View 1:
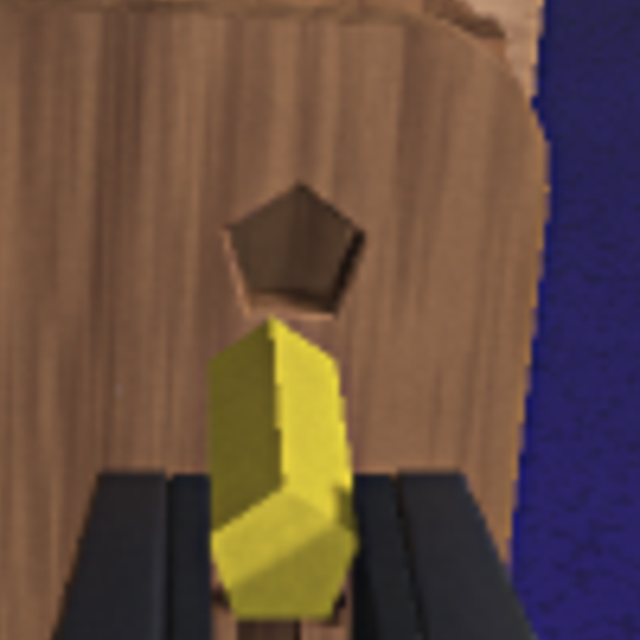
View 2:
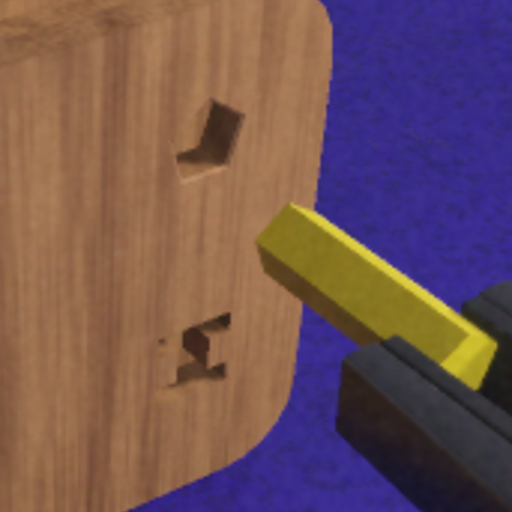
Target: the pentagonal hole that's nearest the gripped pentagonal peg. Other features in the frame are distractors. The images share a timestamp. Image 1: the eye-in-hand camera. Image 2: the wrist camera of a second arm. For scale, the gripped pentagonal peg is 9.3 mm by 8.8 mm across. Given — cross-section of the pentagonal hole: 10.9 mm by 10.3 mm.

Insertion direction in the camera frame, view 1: [0.00, -0.41, 0.91]
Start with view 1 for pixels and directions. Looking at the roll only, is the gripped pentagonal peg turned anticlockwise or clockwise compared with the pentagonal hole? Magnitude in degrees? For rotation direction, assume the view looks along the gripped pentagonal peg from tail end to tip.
3° anticlockwise
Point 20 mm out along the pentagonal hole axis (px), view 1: x=305, y=344
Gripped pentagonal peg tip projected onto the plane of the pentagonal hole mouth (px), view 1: x=264, y=296
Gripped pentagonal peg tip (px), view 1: x=271, y=380
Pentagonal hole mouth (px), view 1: x=294, y=257
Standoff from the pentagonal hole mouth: 19 mm
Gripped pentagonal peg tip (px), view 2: x=285, y=237
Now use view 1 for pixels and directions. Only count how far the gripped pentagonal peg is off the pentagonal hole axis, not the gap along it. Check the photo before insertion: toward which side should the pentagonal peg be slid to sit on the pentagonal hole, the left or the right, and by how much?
The right, 3 mm
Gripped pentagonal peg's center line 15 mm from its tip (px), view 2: x=370, y=300
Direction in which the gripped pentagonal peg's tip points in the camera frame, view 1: [0.01, -0.42, 0.91]
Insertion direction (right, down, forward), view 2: [-0.50, -0.54, 0.67]
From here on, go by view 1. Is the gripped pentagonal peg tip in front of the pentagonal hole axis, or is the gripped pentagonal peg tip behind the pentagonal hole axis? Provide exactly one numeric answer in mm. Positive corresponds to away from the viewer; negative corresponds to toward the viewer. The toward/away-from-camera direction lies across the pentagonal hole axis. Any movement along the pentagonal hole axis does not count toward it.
3
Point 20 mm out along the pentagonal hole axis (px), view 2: x=310, y=212
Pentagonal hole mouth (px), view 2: x=207, y=141
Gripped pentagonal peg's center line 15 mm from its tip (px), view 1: x=276, y=463
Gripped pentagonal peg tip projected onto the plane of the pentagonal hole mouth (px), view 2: x=191, y=169
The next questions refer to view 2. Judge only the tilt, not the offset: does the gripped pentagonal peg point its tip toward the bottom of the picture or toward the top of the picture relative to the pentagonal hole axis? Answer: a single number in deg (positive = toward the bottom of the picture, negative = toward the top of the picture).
-1
